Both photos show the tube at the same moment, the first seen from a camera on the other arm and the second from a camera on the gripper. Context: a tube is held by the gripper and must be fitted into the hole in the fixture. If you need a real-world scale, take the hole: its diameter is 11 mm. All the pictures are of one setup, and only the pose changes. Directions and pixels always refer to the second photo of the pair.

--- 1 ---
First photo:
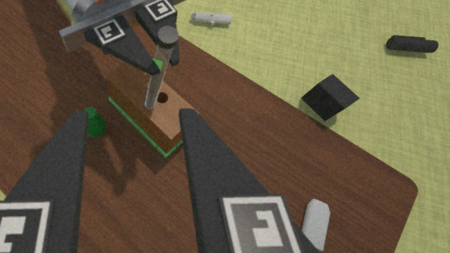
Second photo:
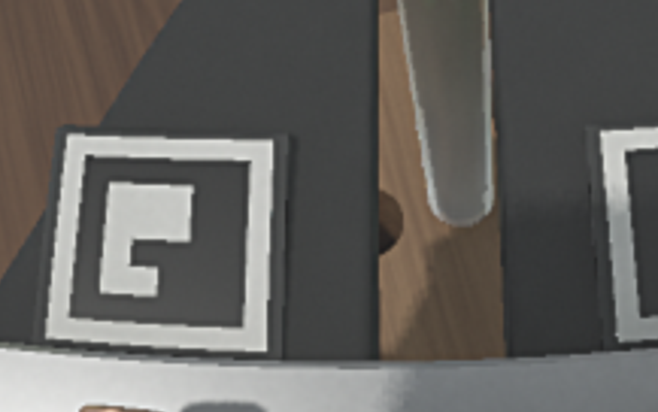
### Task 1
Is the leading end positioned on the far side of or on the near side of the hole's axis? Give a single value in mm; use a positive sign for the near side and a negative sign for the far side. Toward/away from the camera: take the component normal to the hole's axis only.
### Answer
-0.4
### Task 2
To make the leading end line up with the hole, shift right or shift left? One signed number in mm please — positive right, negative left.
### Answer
-13.8

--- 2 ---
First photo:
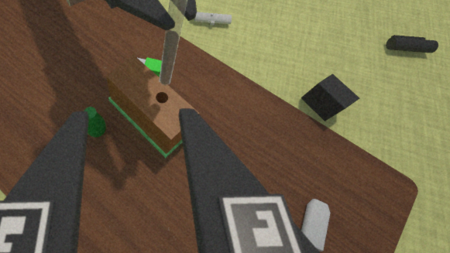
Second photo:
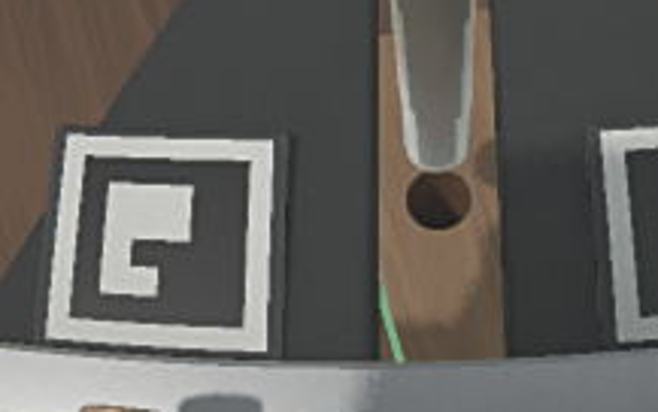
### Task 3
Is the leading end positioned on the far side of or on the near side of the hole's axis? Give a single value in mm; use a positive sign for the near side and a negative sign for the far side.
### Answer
0.0
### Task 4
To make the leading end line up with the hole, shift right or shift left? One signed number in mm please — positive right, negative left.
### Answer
0.0

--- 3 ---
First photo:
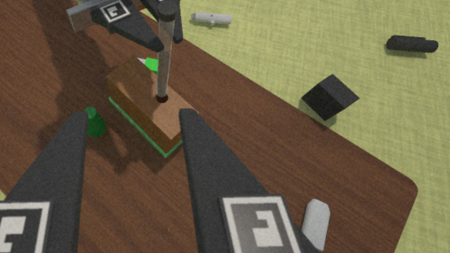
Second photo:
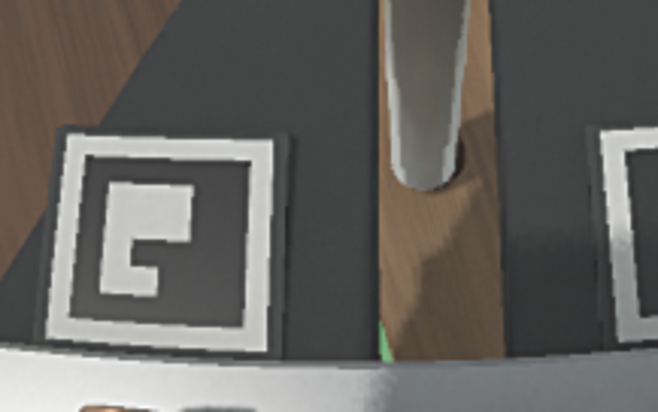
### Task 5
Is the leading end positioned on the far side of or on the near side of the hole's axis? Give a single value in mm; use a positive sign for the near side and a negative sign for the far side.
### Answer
2.6
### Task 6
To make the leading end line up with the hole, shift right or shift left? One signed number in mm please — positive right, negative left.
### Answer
0.8

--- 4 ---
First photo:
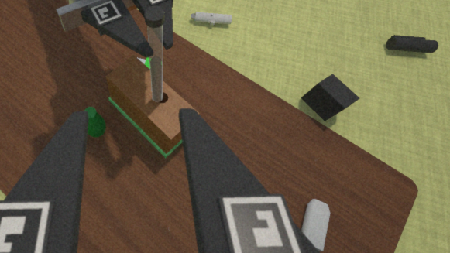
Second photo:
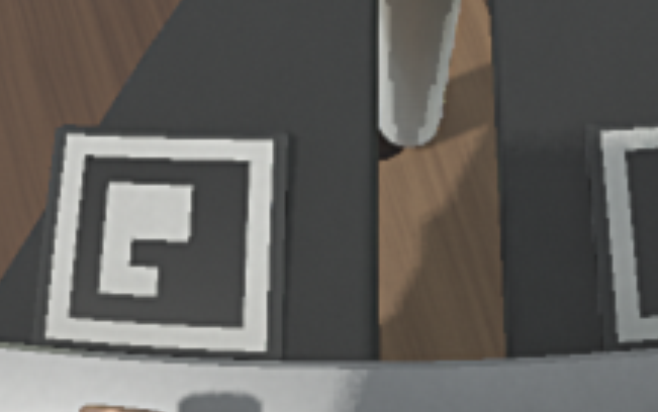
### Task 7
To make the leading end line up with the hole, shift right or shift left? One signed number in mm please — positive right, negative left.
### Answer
-4.8
